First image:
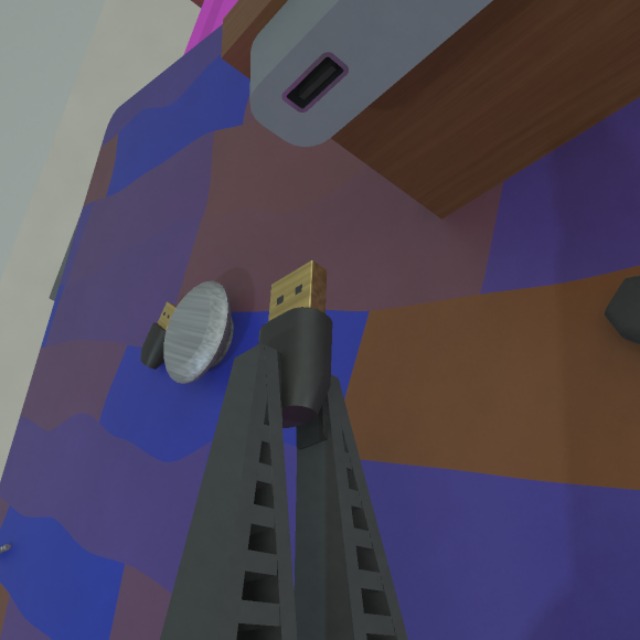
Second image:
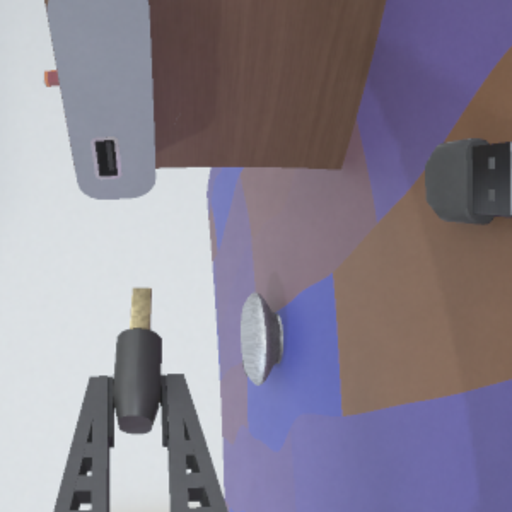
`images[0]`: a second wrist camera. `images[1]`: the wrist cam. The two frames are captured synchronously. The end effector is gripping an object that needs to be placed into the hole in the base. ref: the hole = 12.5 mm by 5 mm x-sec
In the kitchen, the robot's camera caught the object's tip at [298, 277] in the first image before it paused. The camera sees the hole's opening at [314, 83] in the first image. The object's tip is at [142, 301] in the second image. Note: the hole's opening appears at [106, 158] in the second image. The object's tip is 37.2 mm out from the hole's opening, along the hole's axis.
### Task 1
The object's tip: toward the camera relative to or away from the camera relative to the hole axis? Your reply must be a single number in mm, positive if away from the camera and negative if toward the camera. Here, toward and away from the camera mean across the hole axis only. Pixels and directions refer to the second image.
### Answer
13.7

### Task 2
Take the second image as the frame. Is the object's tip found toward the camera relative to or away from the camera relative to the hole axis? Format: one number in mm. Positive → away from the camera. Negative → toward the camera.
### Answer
13.7

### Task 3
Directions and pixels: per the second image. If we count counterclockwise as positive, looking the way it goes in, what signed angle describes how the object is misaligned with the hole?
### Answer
-2°

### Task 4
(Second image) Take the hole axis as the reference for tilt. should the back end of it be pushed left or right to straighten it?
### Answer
right

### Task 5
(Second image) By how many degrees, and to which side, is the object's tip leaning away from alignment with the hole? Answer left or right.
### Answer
4 degrees, right

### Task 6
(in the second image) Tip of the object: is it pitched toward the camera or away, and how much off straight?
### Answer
Toward, 2°
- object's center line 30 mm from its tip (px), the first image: [290, 408]
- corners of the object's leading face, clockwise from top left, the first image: [271, 284], [312, 259], [327, 269], [286, 293]
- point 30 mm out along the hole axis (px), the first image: [319, 195]
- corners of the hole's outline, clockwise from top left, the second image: [94, 140], [114, 139], [118, 175], [99, 176]
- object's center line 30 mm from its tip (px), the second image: [135, 417]
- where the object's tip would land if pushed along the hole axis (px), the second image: [138, 195]
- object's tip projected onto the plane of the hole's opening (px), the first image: [295, 143]

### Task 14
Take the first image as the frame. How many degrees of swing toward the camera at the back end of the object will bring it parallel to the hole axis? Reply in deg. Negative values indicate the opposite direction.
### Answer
-2
